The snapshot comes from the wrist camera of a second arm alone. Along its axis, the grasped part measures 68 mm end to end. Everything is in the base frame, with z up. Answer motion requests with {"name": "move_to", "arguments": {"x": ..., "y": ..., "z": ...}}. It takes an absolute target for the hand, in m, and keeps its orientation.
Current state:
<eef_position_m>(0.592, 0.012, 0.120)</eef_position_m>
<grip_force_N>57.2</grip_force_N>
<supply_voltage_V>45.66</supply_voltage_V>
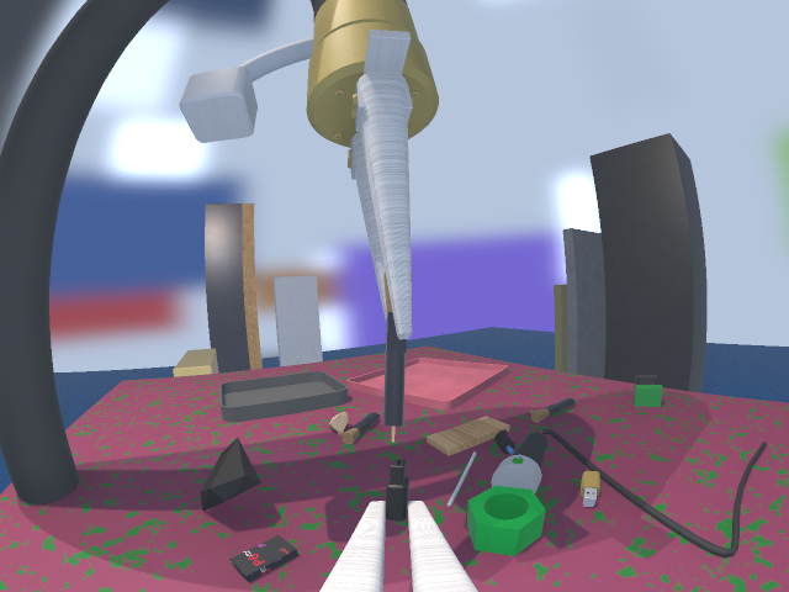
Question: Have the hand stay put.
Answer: {"name": "move_to", "arguments": {"x": 0.592, "y": 0.012, "z": 0.120}}
